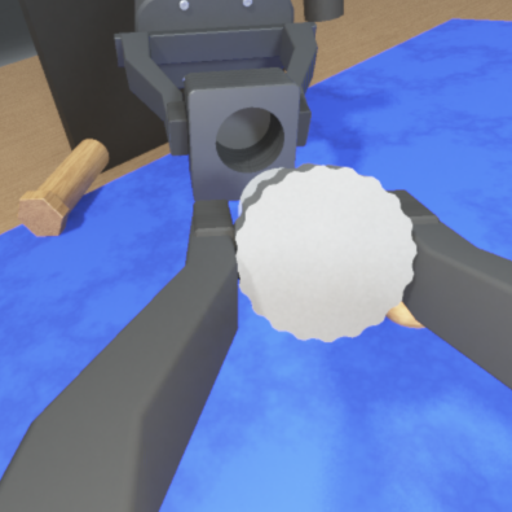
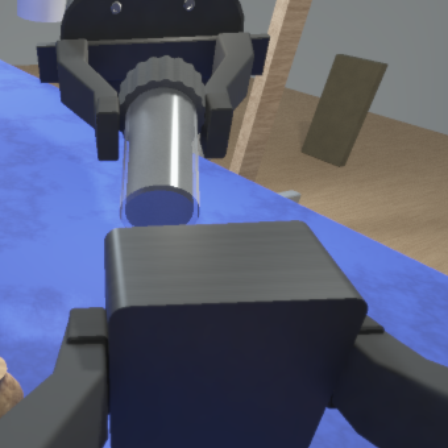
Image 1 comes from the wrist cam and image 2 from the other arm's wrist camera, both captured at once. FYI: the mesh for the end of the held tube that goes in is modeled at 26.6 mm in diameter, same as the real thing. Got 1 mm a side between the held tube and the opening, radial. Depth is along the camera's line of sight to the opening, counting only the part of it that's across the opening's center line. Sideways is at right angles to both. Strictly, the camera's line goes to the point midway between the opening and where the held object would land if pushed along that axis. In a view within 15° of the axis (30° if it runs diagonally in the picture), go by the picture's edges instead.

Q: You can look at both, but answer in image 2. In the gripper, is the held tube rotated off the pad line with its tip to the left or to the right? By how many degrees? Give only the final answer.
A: 3 degrees left

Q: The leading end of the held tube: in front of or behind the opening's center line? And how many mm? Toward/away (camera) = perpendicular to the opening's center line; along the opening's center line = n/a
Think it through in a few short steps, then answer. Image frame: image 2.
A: Image 2: tip at (158, 216), opening at (186, 306)
Image 1: tip at (280, 210), opening at (250, 141)
Let g be the gap along the axis, d the offset away from image 2's camera, and s the offset to the right in image 2
s ≈ -0.9 mm
In image 2 it looks 31.2 mm out along the axis: 0.63 g - 0.77 d = 31.2
In image 1 it looks 23.5 mm out along the axis: 0.41 g + 0.69 d - 0.6 s = 23.5
Solving: g = 52.2 mm, d = 2.2 mm
=> 2.2 mm behind

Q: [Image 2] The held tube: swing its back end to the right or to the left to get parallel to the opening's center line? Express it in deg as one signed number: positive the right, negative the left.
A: -12

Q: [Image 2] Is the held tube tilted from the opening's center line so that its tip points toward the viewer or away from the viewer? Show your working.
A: Tip at (158, 216)
50 mm back along its center line: (160, 114)
If it were straight, that would be at (144, 159)
The difference has a component of 41.3 px toward the viewer
At about 2.5 px/mm, that's 41.3 / 2.5 = 16.5 mm
Its back end leans asin(16.5 / 50) = 19° that way, so its tip points away from the viewer
=> away
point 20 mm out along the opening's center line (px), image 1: (259, 161)
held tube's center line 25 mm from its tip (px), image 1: (293, 223)
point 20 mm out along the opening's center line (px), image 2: (174, 261)
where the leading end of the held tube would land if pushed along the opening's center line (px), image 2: (184, 314)
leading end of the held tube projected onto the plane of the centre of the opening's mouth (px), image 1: (250, 147)

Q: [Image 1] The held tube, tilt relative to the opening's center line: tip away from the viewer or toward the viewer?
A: away

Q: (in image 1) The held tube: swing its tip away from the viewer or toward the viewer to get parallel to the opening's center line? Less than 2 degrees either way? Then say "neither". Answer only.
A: toward
